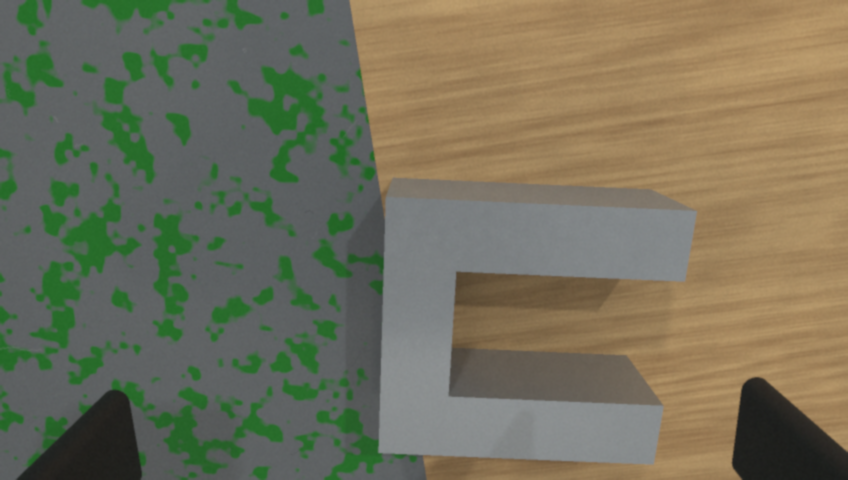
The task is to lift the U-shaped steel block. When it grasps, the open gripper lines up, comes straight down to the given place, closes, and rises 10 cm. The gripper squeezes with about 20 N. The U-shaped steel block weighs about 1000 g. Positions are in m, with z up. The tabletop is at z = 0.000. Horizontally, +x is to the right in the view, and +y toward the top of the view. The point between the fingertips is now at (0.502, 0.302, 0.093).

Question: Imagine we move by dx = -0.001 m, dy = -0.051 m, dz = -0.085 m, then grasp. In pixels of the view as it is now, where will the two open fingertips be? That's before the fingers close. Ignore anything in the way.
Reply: (273, 419) and (581, 414)

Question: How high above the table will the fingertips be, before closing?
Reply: 0.009 m

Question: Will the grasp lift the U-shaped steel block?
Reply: No

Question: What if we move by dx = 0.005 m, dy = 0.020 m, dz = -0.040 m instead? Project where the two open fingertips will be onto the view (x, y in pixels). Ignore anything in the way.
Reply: (233, 261) and (680, 252)

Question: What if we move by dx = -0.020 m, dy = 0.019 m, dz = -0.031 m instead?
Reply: (106, 274) and (582, 263)

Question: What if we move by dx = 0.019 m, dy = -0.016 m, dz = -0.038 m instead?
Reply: (297, 400) and (722, 392)

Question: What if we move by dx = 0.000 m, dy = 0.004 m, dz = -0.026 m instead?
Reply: (192, 350) and (675, 340)

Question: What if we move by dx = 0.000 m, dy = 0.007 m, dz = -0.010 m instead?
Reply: (158, 369) and (712, 358)
